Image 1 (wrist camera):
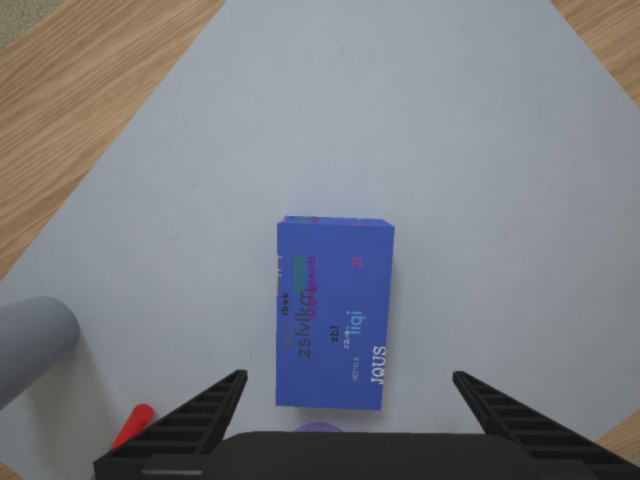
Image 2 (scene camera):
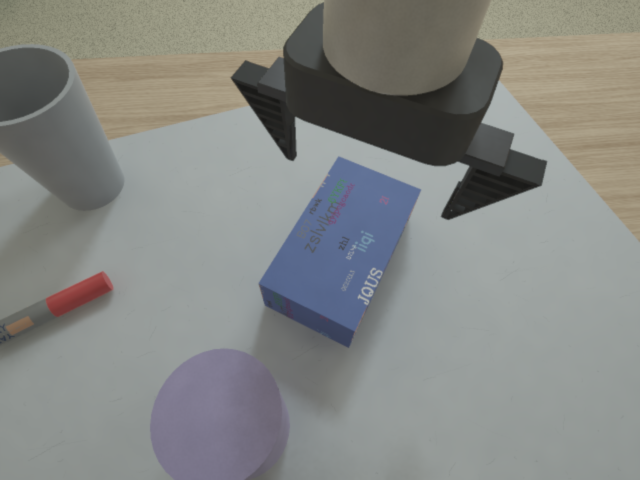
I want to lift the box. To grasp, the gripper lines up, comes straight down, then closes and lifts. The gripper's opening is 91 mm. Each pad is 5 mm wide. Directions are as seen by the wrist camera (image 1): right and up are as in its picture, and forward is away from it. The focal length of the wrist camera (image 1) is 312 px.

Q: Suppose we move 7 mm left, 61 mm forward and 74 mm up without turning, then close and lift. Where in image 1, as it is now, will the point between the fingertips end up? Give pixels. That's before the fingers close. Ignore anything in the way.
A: (329, 219)

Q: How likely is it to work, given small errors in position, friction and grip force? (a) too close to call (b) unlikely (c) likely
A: a
